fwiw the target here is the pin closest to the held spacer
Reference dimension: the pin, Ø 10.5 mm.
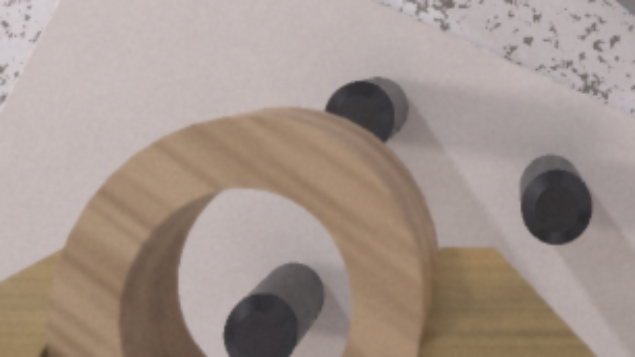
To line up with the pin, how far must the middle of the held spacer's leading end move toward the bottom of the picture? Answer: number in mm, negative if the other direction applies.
-4.9
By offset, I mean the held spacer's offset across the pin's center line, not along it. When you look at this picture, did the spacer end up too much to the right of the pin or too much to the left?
right
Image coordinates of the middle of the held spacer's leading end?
(278, 274)
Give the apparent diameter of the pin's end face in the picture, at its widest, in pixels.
46
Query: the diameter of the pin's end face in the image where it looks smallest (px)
44
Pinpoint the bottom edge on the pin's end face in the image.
(356, 141)
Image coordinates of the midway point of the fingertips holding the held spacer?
(284, 276)
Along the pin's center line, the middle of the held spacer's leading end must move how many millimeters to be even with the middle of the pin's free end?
Can't tell exactly when looking along the axis: about 73 to 91 mm. A side view would help.
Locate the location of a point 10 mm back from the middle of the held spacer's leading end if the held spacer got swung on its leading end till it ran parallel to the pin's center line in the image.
(245, 307)
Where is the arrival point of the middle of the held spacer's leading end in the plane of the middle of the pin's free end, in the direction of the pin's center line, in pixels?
(400, 153)
